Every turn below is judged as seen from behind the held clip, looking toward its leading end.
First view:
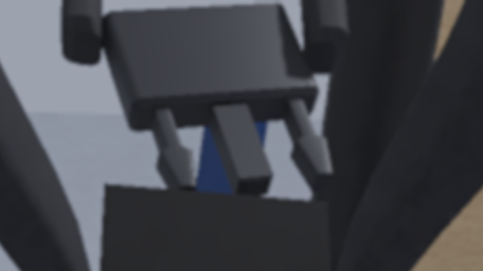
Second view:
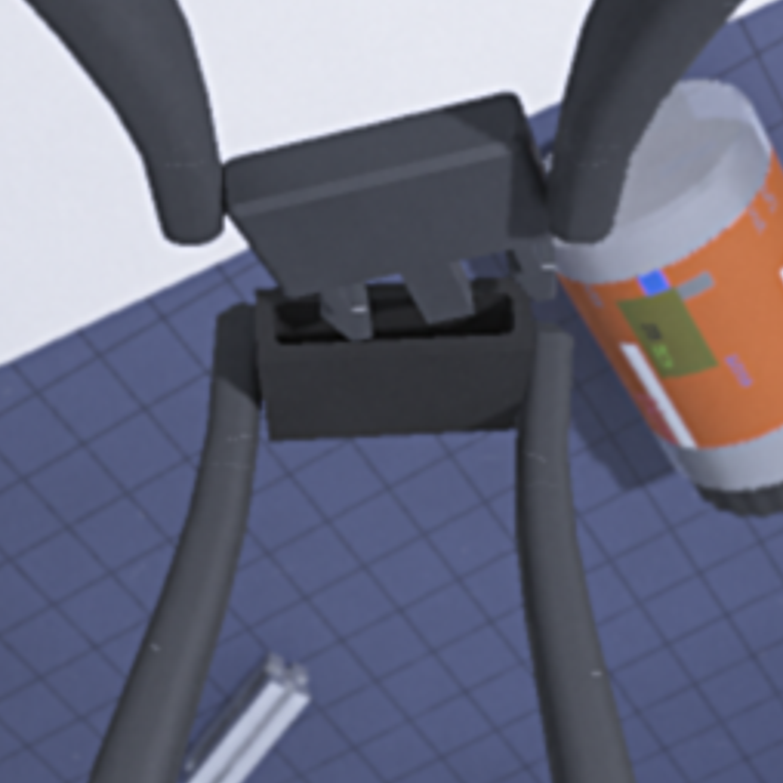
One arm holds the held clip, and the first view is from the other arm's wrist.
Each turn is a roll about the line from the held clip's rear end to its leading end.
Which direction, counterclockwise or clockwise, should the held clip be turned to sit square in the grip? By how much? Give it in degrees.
6° clockwise
